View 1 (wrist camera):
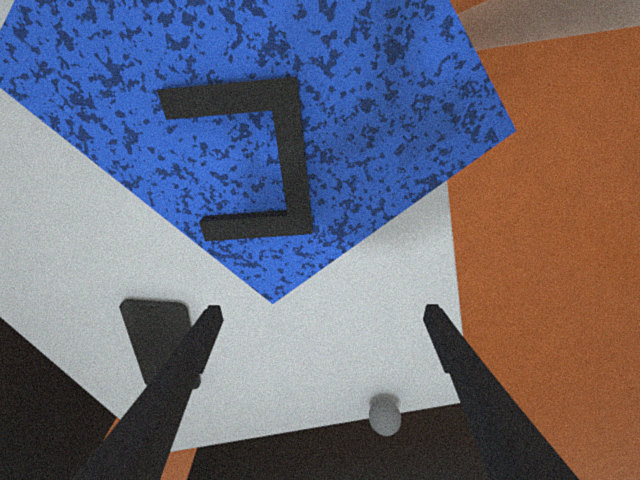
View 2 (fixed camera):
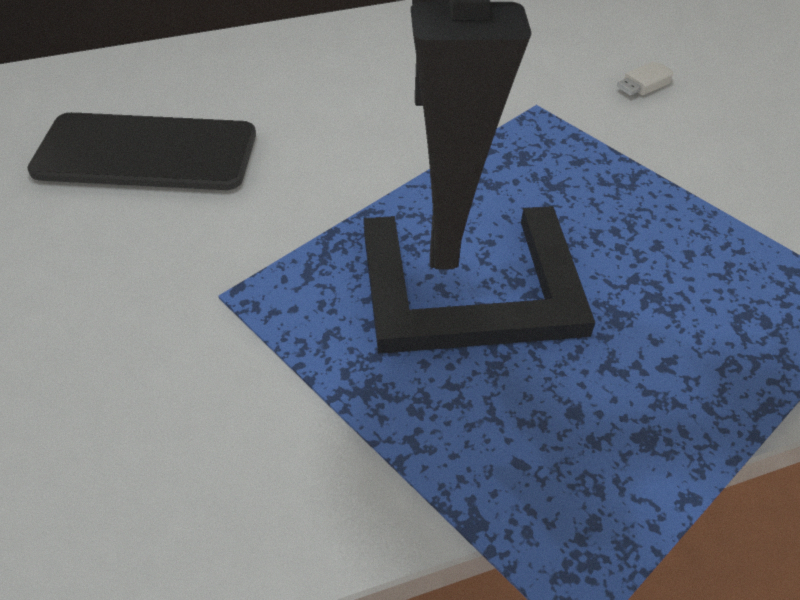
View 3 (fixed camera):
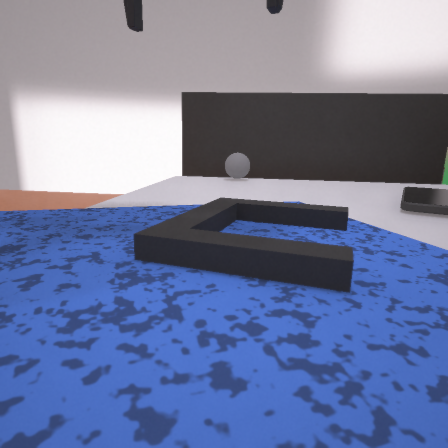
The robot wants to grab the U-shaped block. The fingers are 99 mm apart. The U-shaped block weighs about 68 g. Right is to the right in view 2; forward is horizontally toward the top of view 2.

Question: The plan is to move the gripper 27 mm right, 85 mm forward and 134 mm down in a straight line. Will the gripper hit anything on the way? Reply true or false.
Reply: true
